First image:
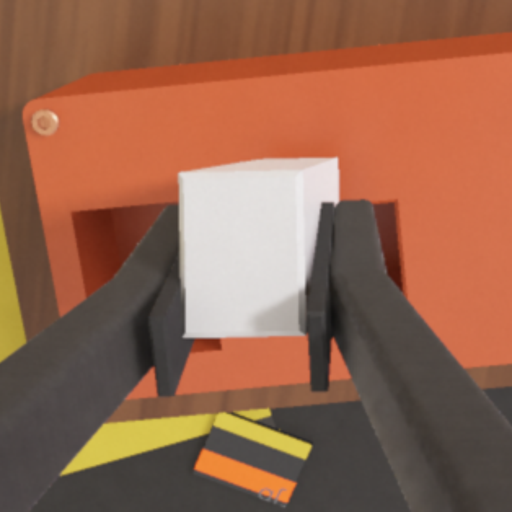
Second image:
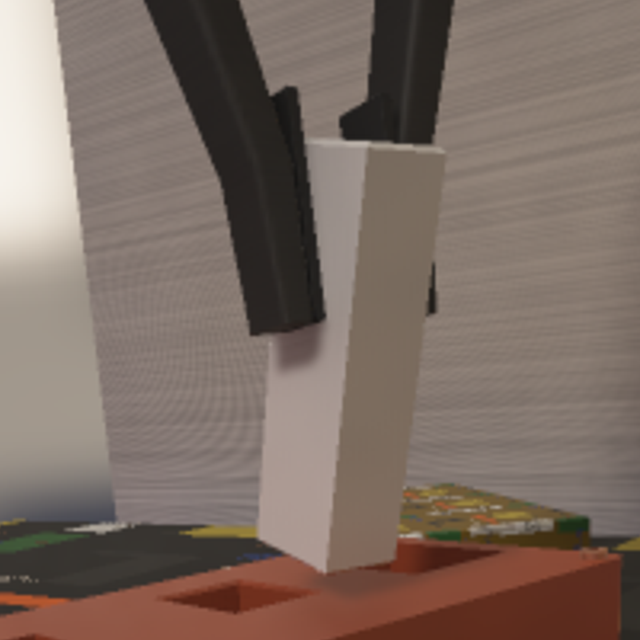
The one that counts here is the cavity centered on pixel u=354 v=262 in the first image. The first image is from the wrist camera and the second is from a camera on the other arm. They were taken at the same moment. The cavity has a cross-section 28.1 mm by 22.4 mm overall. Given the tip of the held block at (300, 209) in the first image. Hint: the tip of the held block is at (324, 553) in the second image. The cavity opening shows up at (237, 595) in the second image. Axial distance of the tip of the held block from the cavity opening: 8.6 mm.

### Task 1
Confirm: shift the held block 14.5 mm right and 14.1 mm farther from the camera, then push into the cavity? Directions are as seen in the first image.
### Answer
No. Tilt the held block's tail end 3° right and 13° farther from the camera, pivoting on its tip. Roll it 4° counterclockwise, as seen from its tail end. Then make that move, and guide it straight in.
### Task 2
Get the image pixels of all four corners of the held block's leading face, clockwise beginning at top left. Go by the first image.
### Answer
(264, 163), (334, 161), (336, 256), (266, 257)
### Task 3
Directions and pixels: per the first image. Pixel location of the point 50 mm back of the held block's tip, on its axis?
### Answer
(267, 234)
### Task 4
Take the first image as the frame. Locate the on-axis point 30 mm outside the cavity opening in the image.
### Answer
(350, 315)
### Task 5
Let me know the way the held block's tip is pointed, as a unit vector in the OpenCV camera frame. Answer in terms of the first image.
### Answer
[0.02, 0.02, 1.00]
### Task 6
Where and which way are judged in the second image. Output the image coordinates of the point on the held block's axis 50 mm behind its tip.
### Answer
(349, 293)
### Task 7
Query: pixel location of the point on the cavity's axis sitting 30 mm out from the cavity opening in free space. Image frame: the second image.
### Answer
(224, 452)
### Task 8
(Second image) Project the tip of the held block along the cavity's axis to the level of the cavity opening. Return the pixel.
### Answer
(326, 594)
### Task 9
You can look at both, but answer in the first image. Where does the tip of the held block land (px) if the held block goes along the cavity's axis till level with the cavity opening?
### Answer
(303, 198)
